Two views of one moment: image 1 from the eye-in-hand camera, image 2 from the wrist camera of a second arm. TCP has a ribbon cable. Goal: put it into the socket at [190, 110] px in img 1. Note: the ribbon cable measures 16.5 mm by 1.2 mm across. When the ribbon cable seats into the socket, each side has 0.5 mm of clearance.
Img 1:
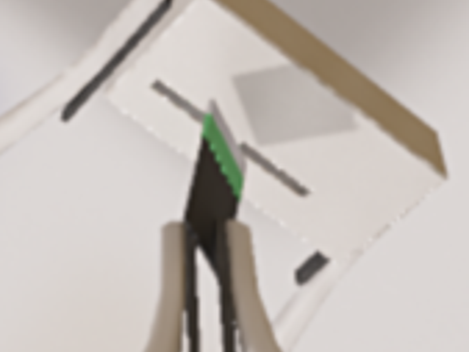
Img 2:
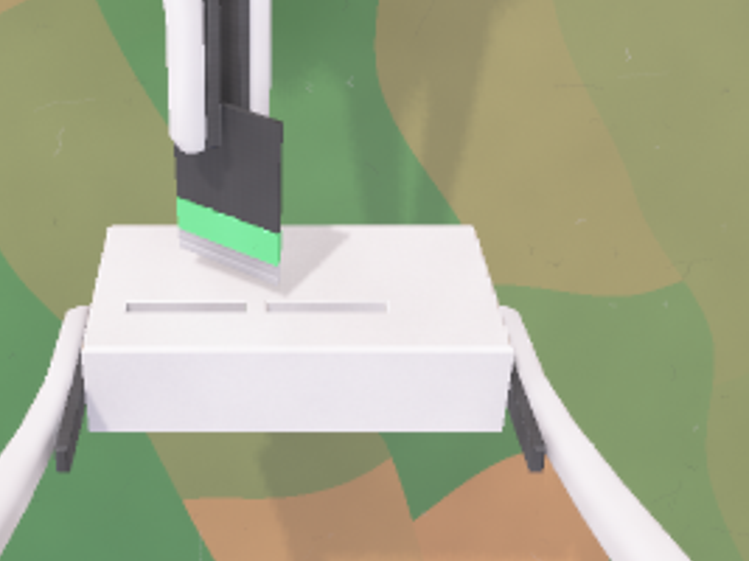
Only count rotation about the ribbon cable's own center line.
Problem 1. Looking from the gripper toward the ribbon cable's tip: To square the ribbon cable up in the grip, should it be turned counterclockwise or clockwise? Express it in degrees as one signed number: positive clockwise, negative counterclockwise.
24

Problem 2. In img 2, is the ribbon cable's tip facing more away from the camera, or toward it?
Away

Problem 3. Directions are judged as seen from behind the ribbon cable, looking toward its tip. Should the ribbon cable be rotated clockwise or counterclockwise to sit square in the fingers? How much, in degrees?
24° clockwise

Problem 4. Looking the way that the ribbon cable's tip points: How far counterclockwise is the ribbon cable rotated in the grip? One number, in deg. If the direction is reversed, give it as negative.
24

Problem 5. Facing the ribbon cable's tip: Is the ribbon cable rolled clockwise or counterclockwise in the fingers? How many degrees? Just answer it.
24° clockwise
